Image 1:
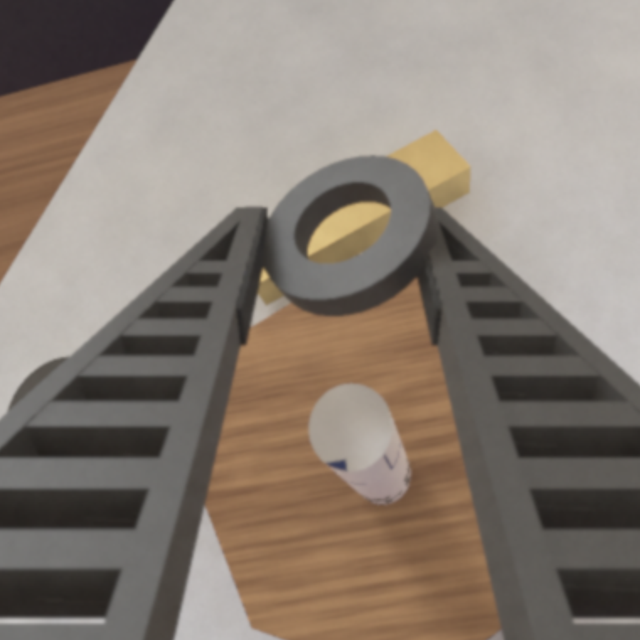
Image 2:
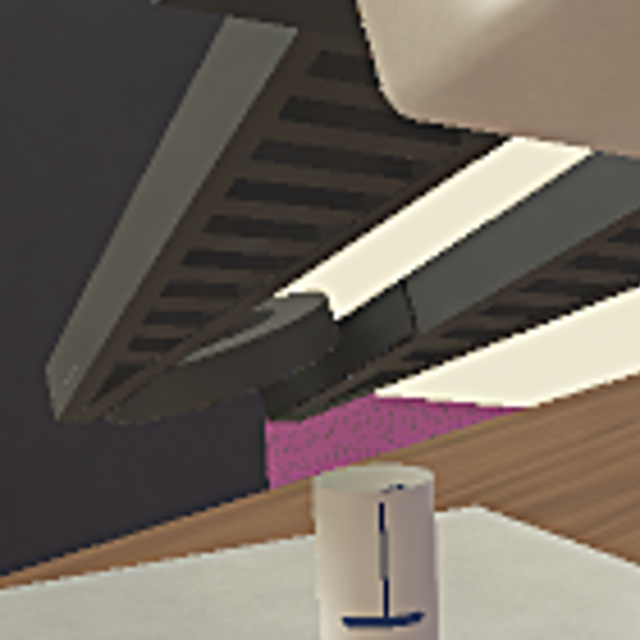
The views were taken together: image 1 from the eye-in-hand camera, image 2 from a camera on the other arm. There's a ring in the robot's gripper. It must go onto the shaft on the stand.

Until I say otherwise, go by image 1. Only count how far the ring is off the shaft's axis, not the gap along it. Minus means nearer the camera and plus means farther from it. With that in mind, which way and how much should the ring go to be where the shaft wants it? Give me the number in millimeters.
-26 mm
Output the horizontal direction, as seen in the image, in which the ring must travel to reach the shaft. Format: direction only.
left
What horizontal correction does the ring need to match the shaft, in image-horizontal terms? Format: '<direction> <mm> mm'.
left 12 mm
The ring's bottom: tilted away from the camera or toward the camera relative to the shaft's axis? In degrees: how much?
Toward, 12 degrees
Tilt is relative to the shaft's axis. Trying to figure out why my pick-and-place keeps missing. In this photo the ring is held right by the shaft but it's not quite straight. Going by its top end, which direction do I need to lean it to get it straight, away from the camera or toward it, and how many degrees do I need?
Toward the camera, 12°
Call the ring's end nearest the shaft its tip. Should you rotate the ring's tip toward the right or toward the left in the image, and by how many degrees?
Toward the left, 9°
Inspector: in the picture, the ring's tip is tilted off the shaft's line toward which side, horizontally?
Right
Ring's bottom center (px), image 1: (353,240)
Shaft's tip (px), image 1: (350,425)
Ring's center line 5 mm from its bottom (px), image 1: (342,222)
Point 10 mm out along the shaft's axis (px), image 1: (339,409)
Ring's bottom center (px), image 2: (223,377)
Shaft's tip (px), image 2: (372,477)
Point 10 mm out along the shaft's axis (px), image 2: (368,386)
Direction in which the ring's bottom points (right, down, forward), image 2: [0.31, 0.91, 0.27]
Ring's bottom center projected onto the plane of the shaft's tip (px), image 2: (227,442)
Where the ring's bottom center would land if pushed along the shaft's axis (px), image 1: (359,263)
